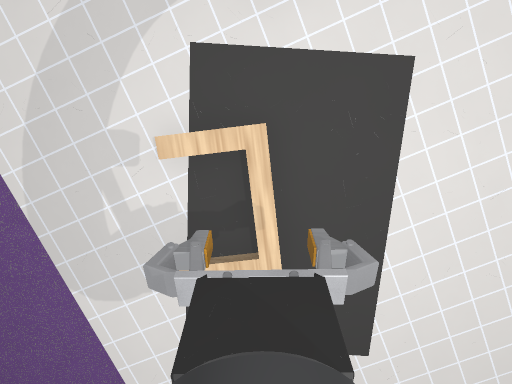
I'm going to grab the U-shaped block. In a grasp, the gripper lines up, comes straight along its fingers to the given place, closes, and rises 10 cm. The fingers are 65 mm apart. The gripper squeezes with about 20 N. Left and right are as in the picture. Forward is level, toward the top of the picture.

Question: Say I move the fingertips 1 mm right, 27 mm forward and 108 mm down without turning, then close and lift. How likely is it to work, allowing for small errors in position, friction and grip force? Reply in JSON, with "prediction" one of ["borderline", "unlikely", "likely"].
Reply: {"prediction": "borderline"}

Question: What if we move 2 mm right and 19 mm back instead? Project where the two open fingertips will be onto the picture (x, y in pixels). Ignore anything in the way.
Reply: [216, 264] and [309, 263]

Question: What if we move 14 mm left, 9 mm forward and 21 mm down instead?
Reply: [197, 217] and [284, 216]

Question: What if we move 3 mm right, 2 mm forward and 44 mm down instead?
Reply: [224, 218] and [302, 216]
